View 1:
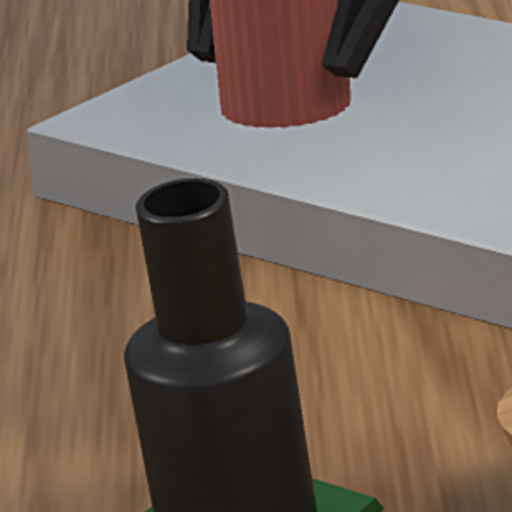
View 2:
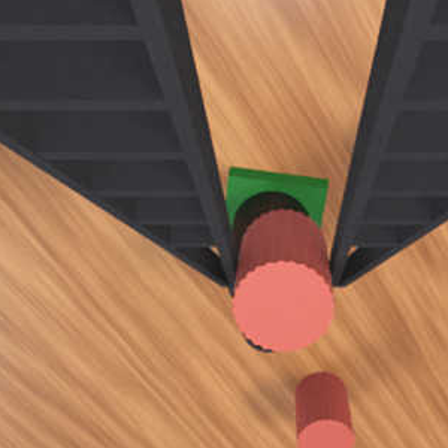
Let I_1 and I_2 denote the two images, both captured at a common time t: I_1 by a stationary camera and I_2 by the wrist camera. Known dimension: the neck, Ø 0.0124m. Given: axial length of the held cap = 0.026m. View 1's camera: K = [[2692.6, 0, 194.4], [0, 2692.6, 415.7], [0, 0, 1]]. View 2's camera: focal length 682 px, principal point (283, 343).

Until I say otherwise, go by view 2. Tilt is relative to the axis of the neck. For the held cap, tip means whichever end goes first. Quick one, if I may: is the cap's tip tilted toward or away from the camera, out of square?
Away

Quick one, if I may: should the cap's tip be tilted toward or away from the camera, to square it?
Toward

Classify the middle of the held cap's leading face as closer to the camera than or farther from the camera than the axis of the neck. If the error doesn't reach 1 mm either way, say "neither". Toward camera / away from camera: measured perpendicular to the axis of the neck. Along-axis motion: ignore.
Closer

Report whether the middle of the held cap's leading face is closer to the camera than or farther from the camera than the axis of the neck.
Closer

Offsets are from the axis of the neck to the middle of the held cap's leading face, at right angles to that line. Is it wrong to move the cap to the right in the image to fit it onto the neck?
Yes
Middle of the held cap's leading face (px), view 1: (285, 105)
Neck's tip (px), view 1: (181, 199)
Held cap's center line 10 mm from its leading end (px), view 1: (279, 35)
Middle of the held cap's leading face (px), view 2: (283, 250)
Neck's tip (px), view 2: (269, 332)
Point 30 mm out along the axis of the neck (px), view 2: (267, 422)
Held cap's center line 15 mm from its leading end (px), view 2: (283, 281)
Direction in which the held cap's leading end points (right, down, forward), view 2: [0.00, -0.50, 0.86]
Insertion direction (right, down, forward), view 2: [0.00, -0.60, 0.80]
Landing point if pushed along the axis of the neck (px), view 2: (283, 243)
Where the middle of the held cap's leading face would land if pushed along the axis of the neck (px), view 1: (288, 124)
